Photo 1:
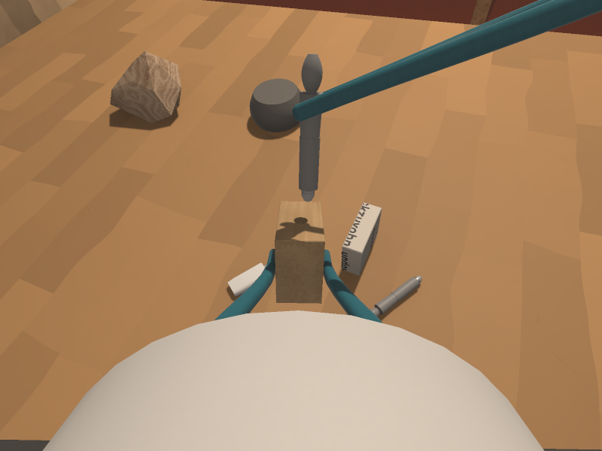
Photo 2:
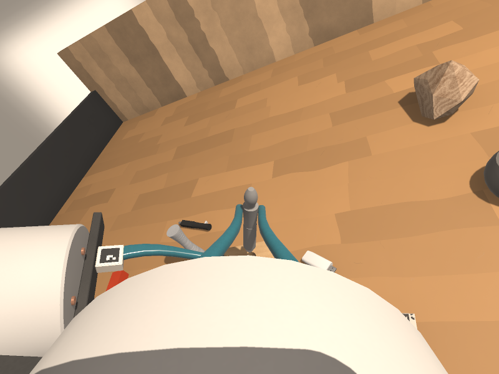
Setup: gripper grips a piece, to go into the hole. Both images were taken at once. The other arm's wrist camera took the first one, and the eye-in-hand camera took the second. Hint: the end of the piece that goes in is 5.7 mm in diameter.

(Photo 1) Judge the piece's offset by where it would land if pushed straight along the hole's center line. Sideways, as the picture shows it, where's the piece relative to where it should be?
Too far right

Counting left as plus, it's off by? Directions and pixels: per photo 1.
-3 mm

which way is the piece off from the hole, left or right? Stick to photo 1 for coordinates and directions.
right

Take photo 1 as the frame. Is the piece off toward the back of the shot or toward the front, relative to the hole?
Toward the front

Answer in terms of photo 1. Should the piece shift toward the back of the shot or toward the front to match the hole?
Toward the back
